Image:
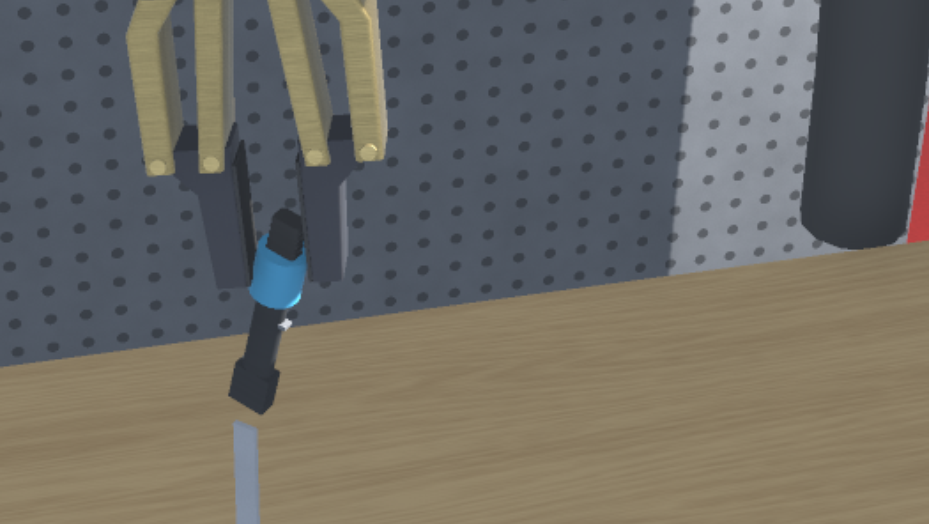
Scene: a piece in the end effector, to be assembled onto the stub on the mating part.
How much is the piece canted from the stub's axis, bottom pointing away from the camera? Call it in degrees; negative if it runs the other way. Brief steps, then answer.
If it were straight, the piece would be seen about 51° from end-on
It's seen about 45° from end-on
Its upper end leans 51 - 45 = 6° nearer to the camera, so its bottom points further from the camera
So: 6
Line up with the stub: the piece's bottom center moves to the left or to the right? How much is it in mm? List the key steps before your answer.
Bottom at (250, 400), stub at (245, 425)
Gap along the axis ≈ 7.5 mm
Pushed straight on, it lands at (251, 419)
Its miss has a component of 6.1 px to the right
Scale that way ≈ 3.29 px/mm
Offset = 6.1 / 3.29 = 1.9 mm
So: Left, 1.9 mm
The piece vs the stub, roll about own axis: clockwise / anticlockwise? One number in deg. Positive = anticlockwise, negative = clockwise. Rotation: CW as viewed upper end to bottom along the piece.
1
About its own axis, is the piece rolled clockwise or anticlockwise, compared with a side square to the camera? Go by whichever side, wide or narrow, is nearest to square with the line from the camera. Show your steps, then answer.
Across its bottom, its midline runs from (233, 390) to (267, 410)
Square to the camera, that would run from (230, 396) to (270, 404)
So it's rolled about 26° clockwise
So: Clockwise
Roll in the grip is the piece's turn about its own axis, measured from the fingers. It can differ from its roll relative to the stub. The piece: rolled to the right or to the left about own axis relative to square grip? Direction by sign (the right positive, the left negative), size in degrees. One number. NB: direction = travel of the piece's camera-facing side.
-31
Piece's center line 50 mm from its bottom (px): (277, 280)
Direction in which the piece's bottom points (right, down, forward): [-0.23, 0.79, 0.56]
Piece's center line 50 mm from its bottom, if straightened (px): (246, 266)
